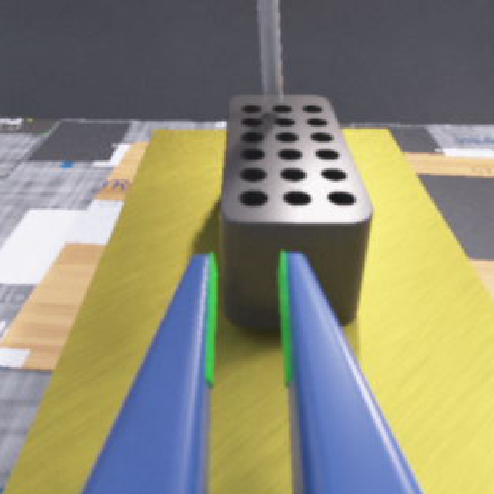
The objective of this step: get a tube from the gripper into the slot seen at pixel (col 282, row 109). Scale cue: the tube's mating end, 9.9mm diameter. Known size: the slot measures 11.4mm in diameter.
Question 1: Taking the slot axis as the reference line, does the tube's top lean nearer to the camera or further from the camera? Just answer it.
further
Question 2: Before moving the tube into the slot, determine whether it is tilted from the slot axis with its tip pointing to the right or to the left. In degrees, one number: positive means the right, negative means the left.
+5
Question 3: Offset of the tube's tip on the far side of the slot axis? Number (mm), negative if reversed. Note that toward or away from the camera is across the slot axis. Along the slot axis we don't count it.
-4.2
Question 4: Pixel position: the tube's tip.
[273, 103]
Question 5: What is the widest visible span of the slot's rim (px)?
21 px
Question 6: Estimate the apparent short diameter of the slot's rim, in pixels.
9 px
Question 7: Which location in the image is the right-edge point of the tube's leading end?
[281, 102]
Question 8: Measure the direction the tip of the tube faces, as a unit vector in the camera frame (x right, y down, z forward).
[0.07, 0.95, 0.31]
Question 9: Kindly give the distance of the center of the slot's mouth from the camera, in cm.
23.9 cm
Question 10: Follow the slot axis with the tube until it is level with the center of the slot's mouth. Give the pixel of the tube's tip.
[273, 112]
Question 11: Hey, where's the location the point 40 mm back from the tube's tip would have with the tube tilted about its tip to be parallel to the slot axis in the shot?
[275, 26]
